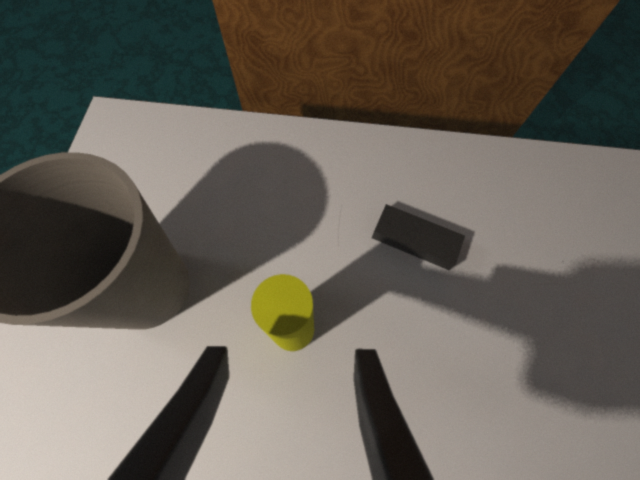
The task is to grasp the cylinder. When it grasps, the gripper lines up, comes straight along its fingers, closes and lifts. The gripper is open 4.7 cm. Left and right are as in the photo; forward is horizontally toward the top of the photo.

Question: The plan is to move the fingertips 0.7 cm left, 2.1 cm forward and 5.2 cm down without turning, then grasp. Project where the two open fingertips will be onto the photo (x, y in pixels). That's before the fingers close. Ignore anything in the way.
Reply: [241, 326] and [330, 328]

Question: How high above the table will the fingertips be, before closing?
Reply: 4.8 cm

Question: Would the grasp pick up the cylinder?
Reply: Yes.

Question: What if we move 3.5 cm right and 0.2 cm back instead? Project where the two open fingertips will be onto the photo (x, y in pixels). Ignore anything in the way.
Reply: [321, 369] and [447, 372]

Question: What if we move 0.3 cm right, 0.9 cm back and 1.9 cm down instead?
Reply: [244, 388] and [357, 391]
